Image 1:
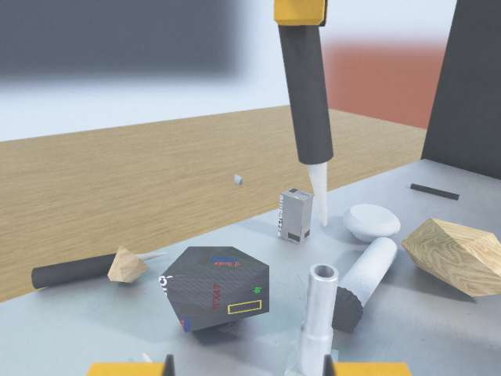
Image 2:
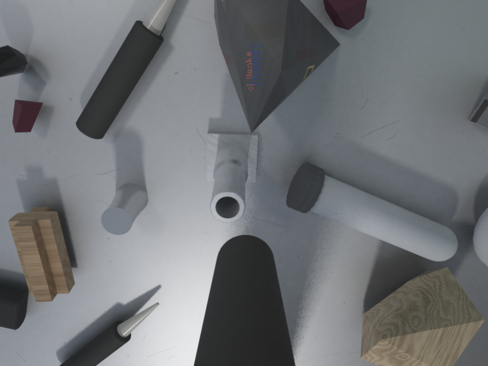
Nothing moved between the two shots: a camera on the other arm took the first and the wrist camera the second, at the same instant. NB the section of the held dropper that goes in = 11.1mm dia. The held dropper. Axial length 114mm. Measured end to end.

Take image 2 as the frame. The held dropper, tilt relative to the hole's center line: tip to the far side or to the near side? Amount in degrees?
13 deg to the far side

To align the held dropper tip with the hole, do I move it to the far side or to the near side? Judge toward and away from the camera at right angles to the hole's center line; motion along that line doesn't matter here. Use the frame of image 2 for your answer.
Far side

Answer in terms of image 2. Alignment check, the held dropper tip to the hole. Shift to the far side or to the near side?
Far side
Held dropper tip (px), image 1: (325, 224)
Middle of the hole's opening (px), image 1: (324, 271)
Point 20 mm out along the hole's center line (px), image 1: (327, 241)
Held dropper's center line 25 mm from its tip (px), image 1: (319, 184)
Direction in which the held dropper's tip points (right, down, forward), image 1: [0.20, 0.91, 0.36]
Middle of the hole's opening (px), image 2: (227, 207)
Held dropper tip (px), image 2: (245, 228)
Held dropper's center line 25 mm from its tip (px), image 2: (245, 247)
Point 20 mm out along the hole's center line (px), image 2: (225, 227)
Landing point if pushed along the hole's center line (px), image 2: (245, 202)
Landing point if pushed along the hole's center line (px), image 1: (320, 262)
